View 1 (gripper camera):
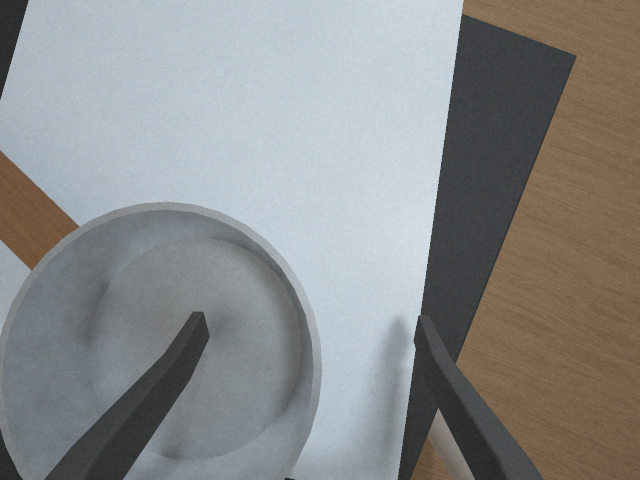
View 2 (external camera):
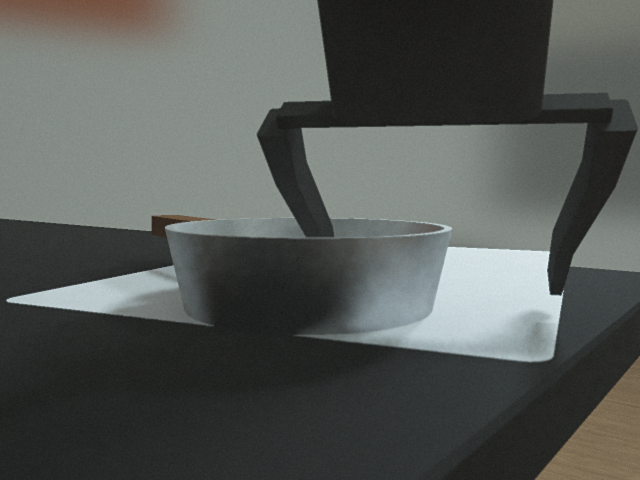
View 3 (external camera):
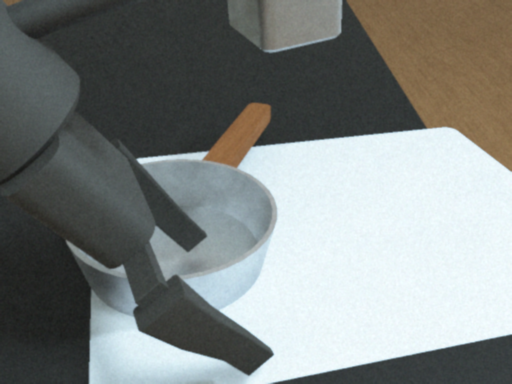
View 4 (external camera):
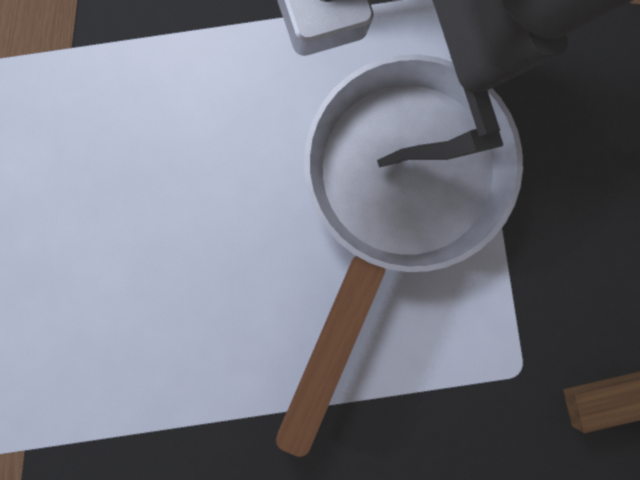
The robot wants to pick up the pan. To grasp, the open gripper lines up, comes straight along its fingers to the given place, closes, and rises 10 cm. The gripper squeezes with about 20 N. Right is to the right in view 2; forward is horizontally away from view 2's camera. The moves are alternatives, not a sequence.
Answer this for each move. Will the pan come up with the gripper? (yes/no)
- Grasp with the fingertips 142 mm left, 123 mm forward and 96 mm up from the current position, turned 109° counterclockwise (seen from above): no
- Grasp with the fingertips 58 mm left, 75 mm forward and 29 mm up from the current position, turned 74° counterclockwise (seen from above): no
